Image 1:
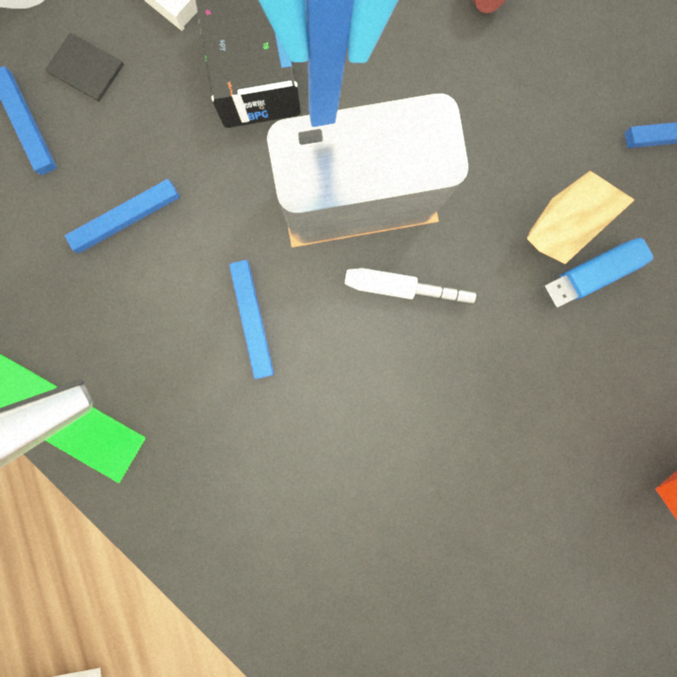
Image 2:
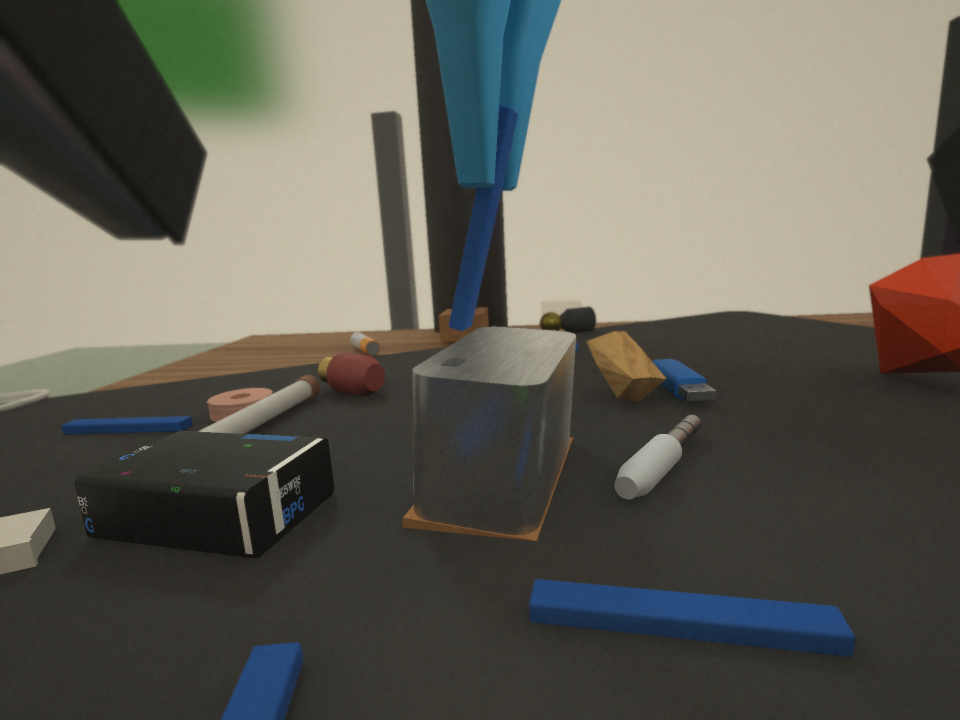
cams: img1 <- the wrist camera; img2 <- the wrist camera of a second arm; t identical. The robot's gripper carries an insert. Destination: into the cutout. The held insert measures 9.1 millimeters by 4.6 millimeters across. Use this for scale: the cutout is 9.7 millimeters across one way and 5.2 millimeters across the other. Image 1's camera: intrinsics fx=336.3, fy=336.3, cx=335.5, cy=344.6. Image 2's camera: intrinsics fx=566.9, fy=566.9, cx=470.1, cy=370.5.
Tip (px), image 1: (322, 119)
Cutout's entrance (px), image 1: (310, 136)
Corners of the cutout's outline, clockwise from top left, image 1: (296, 132), (321, 127), (324, 141), (299, 145)
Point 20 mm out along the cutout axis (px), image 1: (307, 99)
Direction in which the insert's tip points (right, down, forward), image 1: [-0.07, -0.21, 0.98]
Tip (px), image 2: (460, 327)
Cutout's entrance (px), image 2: (454, 362)
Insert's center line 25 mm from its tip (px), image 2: (479, 238)
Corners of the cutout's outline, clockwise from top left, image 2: (439, 365), (450, 357), (468, 359), (457, 367)
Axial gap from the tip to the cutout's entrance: 9.2 mm
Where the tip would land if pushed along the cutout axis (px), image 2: (459, 358)
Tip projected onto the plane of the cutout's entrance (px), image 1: (323, 134)
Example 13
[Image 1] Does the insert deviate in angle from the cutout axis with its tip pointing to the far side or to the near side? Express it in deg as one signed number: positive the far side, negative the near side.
11
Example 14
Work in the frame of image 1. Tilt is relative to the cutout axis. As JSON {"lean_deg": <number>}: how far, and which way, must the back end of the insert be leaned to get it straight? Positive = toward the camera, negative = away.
{"lean_deg": -11}
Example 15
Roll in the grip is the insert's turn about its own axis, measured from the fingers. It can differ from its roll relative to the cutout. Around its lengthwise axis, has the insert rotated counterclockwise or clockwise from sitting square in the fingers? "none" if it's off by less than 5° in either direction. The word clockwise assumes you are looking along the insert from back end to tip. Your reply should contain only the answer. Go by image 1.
Counterclockwise
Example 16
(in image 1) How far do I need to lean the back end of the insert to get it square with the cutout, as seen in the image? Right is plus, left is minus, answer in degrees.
-2°
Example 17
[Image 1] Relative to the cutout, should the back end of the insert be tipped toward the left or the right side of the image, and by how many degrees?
Toward the left side, 2 degrees
